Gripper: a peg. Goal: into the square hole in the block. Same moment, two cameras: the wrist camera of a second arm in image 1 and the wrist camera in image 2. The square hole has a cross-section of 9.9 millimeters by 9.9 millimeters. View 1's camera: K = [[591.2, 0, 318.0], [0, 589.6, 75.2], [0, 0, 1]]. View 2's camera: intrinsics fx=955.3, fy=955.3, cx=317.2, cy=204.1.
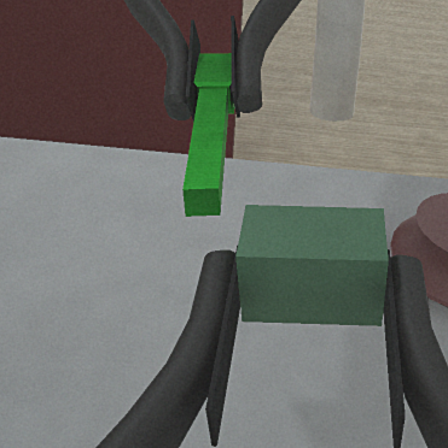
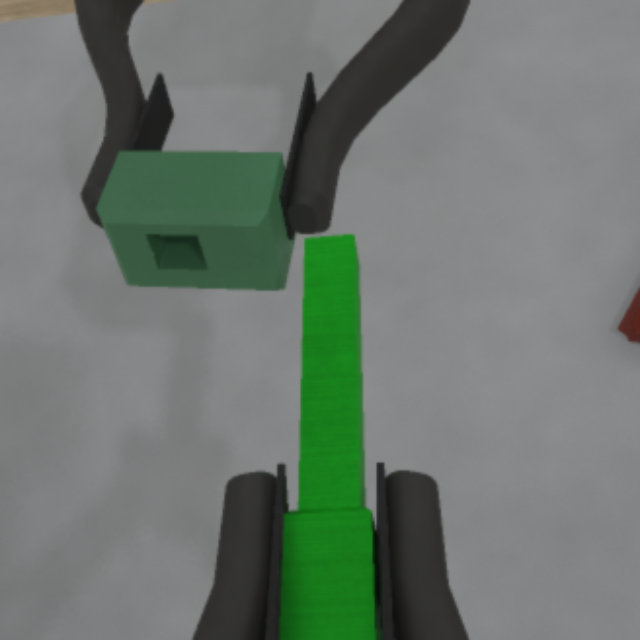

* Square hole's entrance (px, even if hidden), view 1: [324, 230]
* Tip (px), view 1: [201, 202]
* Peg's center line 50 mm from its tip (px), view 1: [214, 98]
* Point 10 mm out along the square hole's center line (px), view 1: [325, 202]
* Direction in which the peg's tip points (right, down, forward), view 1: [0.09, 0.48, -0.87]
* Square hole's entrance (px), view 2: [177, 253]
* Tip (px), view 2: [332, 251]
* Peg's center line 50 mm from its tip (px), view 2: [332, 528]
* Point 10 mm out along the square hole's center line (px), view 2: [164, 295]
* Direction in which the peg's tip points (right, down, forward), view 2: [0.01, -0.75, 0.66]
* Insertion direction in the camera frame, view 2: [0.13, -0.72, 0.68]
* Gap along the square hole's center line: 3 mm
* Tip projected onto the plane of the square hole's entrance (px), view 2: [334, 238]
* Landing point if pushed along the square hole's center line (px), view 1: [199, 211]
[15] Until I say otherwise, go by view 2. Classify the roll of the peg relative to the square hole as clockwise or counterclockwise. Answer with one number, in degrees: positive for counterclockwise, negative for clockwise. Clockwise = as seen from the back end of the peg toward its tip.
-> 1
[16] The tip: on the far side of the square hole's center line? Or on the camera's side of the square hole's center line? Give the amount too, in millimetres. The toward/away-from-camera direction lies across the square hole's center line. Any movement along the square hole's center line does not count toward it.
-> Camera's side, 14 mm
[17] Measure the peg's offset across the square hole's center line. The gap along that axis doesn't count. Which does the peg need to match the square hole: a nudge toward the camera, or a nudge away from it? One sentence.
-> It needs a nudge away from the camera.
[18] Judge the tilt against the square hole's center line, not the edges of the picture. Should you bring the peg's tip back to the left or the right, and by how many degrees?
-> The right, 7°
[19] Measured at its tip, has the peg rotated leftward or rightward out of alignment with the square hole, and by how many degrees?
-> Leftward, 7°
